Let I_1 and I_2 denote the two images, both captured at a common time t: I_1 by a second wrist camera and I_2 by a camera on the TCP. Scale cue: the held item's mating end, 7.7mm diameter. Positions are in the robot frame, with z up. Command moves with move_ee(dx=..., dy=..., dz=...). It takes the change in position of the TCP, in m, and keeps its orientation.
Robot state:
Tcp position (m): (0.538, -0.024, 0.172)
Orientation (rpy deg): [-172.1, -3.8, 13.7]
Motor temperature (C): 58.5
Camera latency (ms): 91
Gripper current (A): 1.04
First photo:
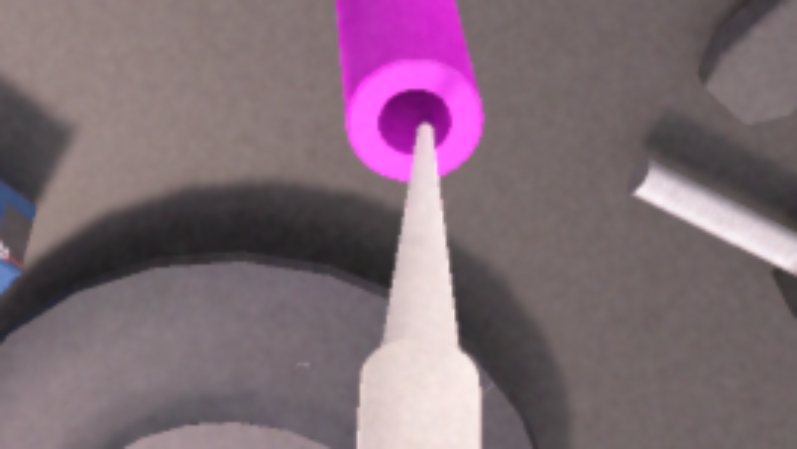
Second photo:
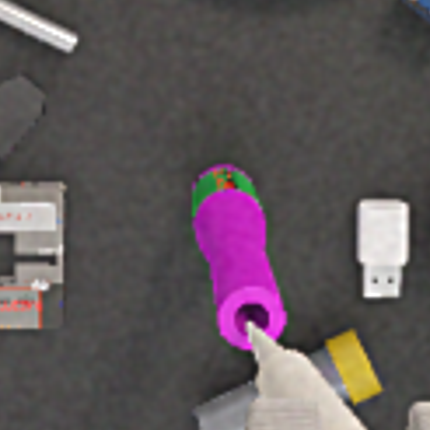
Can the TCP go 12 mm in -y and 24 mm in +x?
move_ee(dx=0.024, dy=-0.012, dz=0.000)
